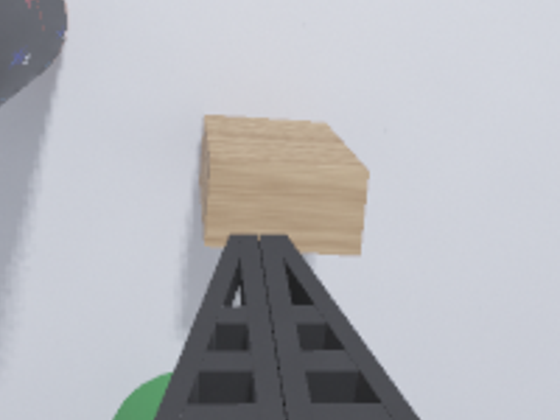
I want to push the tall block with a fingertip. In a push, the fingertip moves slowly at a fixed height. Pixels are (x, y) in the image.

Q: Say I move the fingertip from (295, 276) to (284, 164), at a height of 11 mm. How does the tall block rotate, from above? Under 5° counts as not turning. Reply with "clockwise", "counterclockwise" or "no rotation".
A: counterclockwise
